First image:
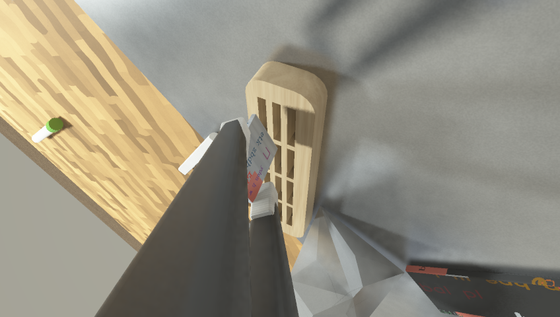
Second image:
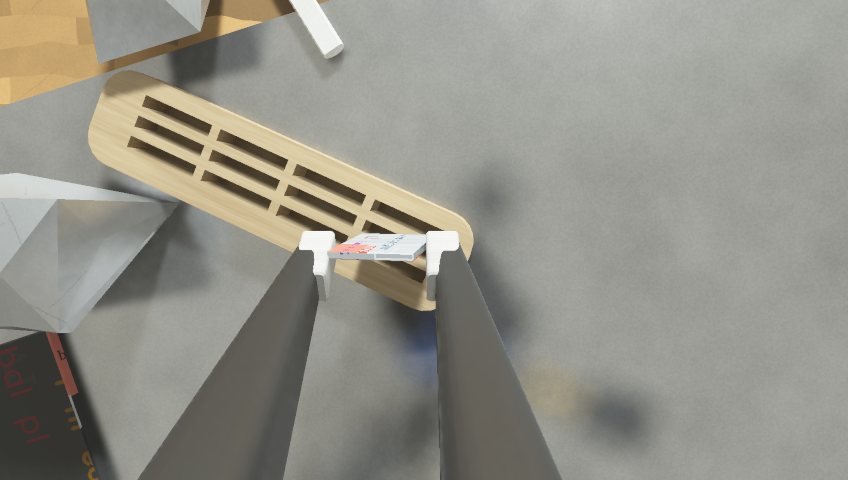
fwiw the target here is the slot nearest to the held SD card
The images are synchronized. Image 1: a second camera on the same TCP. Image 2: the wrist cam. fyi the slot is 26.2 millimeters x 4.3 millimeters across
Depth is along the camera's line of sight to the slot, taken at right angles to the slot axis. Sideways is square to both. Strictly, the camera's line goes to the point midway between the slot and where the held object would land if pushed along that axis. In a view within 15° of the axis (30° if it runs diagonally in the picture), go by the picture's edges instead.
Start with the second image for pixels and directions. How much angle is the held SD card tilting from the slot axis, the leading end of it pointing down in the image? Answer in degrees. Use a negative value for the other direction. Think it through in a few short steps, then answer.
Leading end at [397, 237]
30 mm back along its center line: [371, 255]
If it were straight, that would be at [379, 244]
The difference has a component of 10.4 px down in the image
At about 3.68 px/mm, that's 10.4 / 3.68 = 2.8 mm
Its back end leans asin(2.8 / 30) = 5° that way, so its leading end points up in the image
Final answer: -5
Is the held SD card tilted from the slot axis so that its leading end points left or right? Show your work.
Leading end at [397, 237]
30 mm back along its center line: [371, 255]
If it were straight, that would be at [379, 244]
The difference has a component of 8.8 px left
At about 3.64 px/mm, that's 8.8 / 3.64 = 2.4 mm
Its back end leans asin(2.4 / 30) = 5° that way, so its leading end points right
Final answer: right
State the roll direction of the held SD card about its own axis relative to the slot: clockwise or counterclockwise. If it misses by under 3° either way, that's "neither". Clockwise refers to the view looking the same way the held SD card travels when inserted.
counterclockwise
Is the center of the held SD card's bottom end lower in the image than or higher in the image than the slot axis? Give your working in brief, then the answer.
Leading end at [397, 237], slot at [398, 241]
Gap along the axis ≈ 7.2 mm
Pushed straight in, it lands at [401, 235]
Its miss has a component of 5.8 px up in the image
Scale that way ≈ 2.96 px/mm
Offset = 5.8 / 2.96 = 2.0 mm
Final answer: higher
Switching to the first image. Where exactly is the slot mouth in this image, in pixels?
[276, 123]
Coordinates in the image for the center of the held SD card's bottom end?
[265, 131]
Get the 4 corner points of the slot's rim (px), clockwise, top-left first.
[272, 101], [280, 104], [281, 142], [273, 139]
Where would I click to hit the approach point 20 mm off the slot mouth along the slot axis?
[256, 153]
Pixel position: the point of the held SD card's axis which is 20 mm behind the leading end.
[249, 165]
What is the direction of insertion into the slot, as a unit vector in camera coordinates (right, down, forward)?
[0.45, -0.72, 0.53]
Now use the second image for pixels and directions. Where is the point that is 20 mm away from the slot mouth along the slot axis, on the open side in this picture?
[387, 246]
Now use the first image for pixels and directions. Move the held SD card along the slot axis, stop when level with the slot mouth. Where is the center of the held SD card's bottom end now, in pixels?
[272, 121]
